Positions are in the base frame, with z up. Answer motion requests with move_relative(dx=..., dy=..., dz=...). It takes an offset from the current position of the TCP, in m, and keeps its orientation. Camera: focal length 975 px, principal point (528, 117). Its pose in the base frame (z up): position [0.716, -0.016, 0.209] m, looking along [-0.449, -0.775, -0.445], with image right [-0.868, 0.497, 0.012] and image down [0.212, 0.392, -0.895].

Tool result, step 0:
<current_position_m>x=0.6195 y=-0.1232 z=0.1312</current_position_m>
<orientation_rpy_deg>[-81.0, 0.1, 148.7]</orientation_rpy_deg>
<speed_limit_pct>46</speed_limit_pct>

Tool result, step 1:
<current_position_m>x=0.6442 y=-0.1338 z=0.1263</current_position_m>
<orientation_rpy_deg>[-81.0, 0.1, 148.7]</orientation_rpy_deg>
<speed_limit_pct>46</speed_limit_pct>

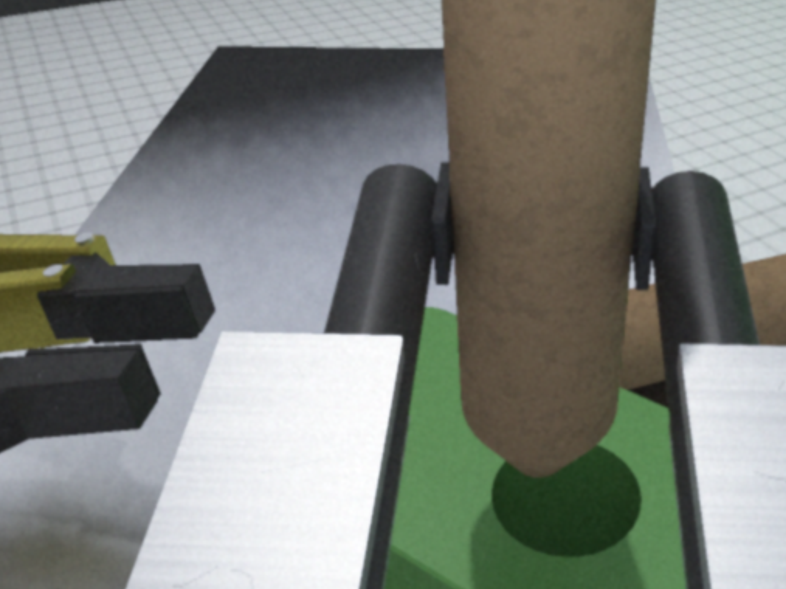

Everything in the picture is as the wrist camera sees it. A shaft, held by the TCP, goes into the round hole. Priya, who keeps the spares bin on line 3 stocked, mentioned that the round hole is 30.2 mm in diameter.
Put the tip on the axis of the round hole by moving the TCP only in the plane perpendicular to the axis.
move_relative(dx=-0.0049, dy=0.0031, dz=0.0000)
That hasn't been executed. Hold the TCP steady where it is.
move_relative(dx=0.0000, dy=0.0000, dz=0.0000)
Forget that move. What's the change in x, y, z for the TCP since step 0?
x=0.0247 y=-0.0106 z=-0.0049
